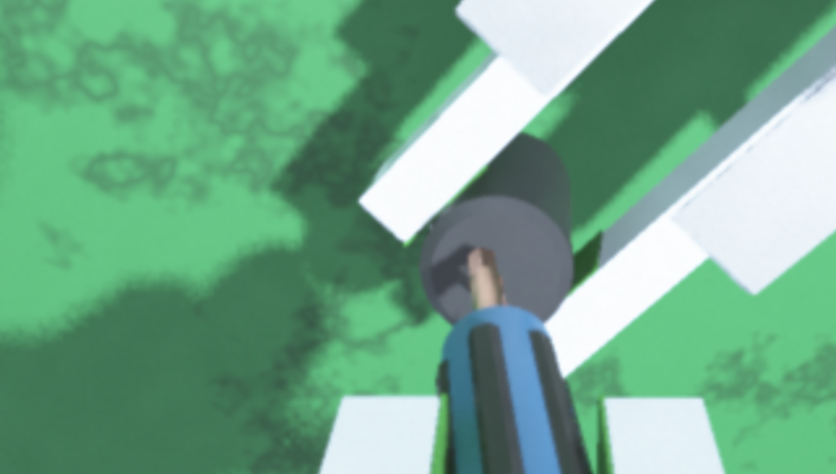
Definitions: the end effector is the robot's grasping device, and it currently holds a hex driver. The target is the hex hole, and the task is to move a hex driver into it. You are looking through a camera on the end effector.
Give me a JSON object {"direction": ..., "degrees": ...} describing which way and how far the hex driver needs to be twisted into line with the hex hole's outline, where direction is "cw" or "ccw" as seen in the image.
{"direction": "cw", "degrees": 23.0}
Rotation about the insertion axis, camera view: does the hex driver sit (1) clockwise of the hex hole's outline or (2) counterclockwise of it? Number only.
2
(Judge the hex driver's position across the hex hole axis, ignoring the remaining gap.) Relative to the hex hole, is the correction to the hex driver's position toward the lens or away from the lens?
Away from the lens
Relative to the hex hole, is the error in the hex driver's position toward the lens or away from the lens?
Toward the lens
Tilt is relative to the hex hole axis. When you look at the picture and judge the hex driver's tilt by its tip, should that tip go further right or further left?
The tip should go further right.
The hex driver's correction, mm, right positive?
-1 mm
